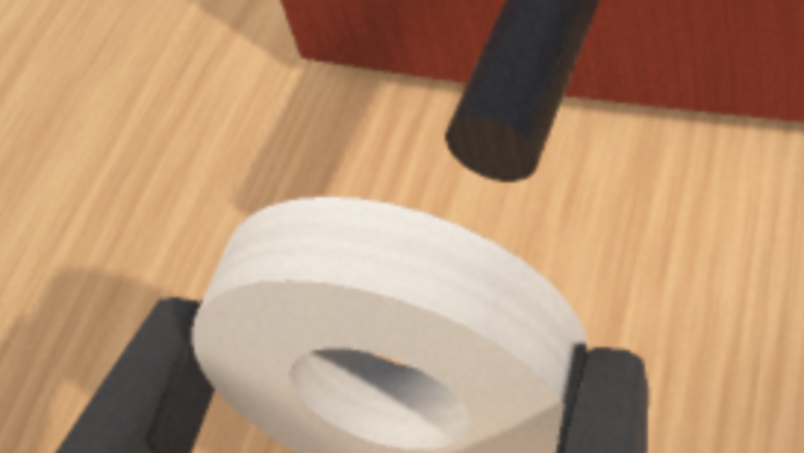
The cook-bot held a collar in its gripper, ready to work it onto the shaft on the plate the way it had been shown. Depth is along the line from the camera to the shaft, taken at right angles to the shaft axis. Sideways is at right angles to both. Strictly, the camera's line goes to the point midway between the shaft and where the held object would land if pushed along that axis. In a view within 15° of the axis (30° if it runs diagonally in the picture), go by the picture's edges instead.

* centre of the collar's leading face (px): (403, 319)
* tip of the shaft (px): (491, 150)
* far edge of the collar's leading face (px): (373, 400)
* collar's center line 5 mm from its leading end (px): (391, 360)
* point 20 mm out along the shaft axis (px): (436, 287)
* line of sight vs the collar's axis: 58 degrees
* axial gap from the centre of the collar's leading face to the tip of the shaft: 28 mm
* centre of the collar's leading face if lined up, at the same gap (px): (412, 349)
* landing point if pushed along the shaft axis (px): (486, 117)
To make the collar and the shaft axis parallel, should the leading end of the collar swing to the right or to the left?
right
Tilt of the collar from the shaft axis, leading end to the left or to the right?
left
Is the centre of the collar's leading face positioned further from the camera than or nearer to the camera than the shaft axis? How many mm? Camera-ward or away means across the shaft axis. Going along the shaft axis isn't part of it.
nearer, 5 mm
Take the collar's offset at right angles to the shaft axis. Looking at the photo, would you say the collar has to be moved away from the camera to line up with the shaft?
Yes
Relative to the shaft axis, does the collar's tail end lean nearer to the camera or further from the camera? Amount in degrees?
nearer, 4 degrees
